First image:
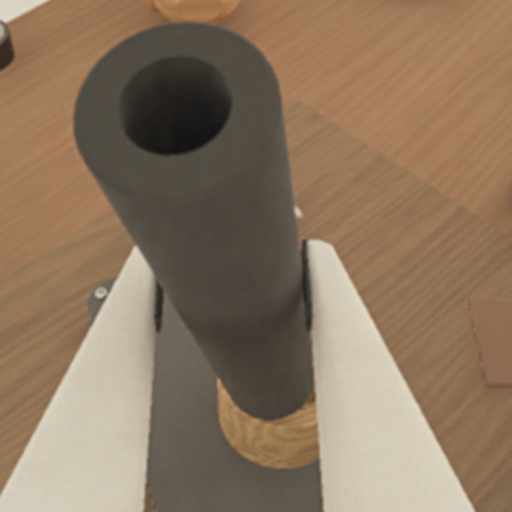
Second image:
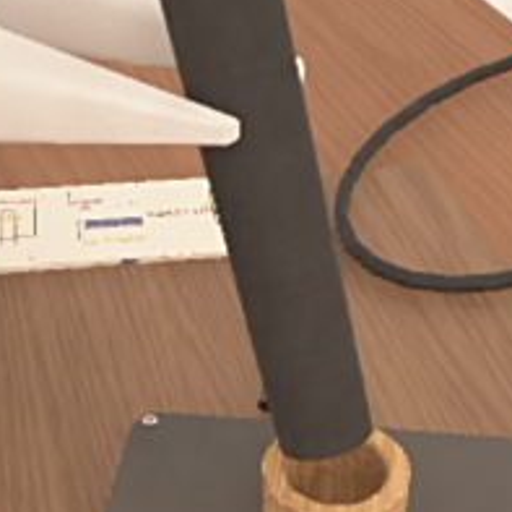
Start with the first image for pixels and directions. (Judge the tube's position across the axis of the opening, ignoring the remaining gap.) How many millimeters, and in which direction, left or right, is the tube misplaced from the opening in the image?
4 mm, left

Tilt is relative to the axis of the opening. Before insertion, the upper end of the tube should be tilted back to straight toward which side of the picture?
Right

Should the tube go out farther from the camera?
Yes

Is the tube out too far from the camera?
No

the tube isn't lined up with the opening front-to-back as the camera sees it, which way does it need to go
back, away from the camera

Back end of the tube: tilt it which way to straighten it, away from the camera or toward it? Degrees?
Away from the camera, 20°

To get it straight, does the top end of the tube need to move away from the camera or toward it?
Away

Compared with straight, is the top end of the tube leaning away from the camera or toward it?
Toward
